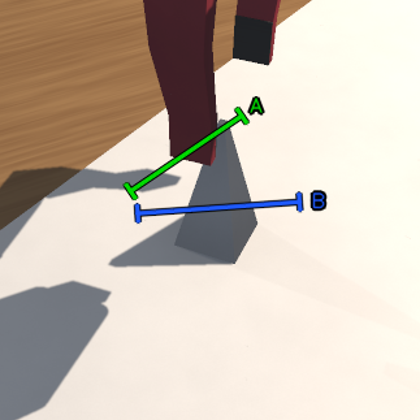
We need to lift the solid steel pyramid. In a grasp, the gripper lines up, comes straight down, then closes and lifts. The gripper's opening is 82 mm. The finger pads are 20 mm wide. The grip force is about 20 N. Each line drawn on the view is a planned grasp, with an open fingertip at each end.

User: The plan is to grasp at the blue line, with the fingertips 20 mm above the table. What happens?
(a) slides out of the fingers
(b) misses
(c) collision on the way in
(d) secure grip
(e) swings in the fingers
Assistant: d
